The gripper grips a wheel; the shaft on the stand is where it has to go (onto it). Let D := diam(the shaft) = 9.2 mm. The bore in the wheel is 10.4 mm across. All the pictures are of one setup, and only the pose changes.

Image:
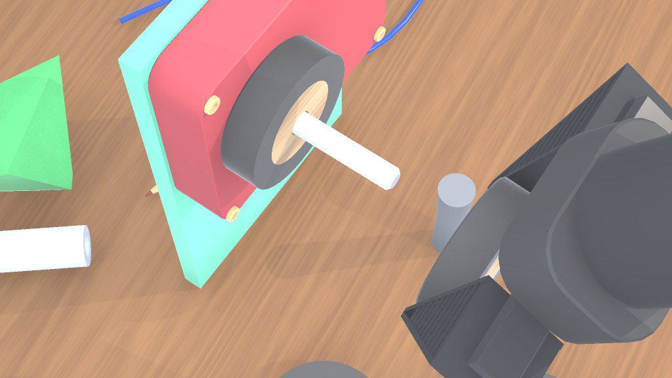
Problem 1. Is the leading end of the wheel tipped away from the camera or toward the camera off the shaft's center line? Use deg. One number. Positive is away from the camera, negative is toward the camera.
-2

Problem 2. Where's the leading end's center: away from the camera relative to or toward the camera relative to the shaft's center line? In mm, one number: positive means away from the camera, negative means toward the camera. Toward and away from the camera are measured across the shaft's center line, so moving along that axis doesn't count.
6.9
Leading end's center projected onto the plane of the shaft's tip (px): (389, 199)

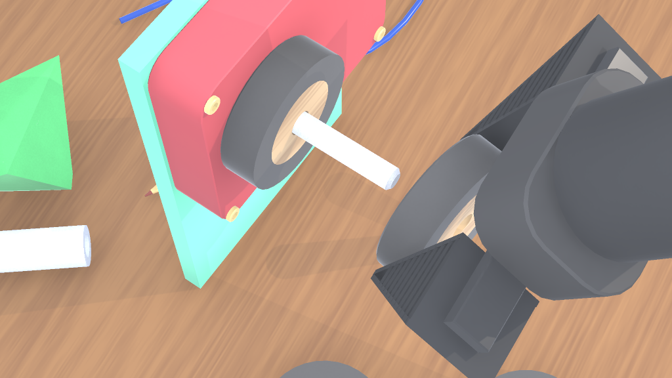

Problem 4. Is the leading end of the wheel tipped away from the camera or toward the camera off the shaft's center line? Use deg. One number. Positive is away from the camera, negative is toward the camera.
3

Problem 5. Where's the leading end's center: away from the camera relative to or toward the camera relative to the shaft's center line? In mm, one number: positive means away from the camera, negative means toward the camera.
-4.5
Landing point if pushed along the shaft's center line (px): (394, 177)

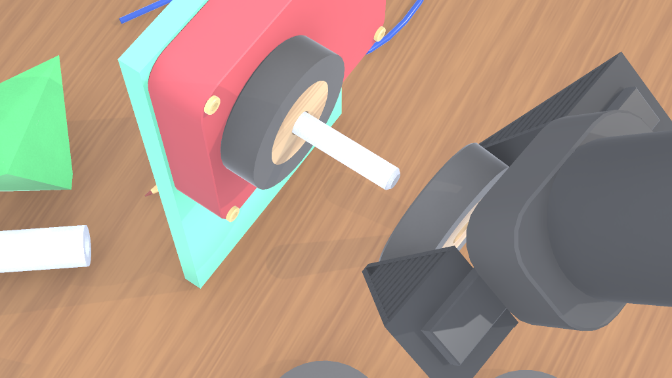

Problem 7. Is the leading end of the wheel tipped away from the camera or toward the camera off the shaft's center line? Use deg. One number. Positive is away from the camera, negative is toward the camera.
-1

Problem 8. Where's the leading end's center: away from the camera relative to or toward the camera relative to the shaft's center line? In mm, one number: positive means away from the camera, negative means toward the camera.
3.5
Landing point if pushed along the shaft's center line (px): (395, 186)

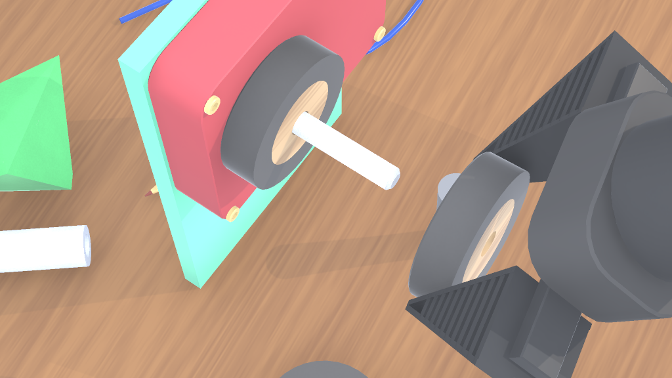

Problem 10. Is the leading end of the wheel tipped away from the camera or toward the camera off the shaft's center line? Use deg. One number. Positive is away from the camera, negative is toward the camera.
3

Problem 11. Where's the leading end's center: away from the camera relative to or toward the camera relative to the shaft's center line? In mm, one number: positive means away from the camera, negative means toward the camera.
-1.5
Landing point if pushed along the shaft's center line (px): (391, 186)

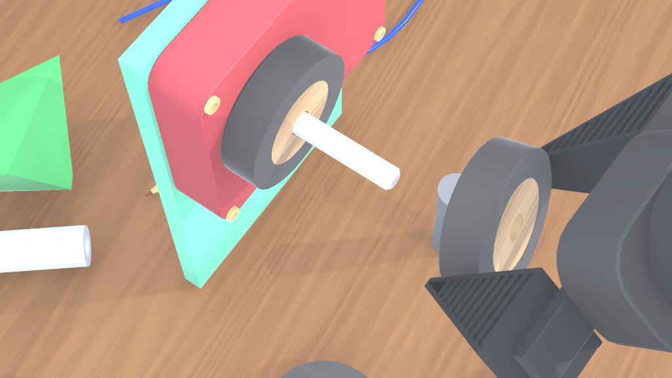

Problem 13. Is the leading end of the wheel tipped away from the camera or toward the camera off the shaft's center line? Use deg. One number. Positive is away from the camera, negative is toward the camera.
13

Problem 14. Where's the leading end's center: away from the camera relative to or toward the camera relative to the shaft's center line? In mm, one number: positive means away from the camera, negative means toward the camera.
0.8
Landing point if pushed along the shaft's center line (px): (403, 169)

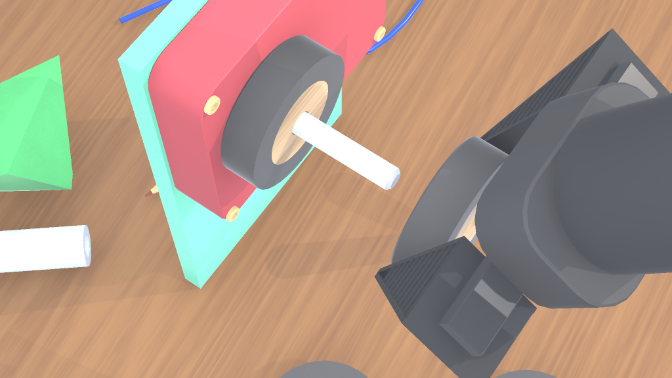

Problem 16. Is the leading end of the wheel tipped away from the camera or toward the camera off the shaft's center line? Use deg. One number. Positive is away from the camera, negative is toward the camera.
0

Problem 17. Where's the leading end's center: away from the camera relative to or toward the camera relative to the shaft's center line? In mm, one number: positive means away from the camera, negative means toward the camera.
0.0
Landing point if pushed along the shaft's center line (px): (395, 181)

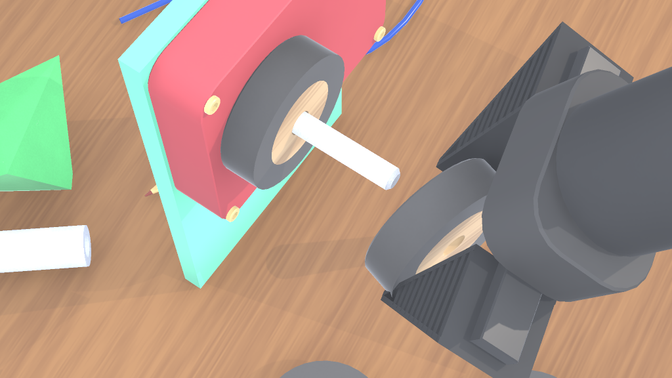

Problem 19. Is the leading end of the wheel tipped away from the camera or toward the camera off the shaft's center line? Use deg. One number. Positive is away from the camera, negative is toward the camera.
6

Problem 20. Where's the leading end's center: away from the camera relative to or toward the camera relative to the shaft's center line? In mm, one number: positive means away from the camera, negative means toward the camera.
1.7
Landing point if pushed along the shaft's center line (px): (389, 192)

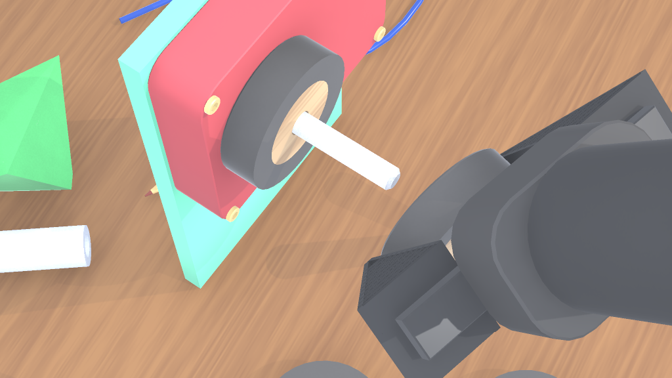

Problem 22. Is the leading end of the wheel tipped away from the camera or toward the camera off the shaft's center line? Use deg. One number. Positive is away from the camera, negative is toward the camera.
5

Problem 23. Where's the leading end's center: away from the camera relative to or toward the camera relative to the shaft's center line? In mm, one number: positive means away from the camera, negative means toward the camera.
0.6
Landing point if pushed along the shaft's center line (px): (395, 181)
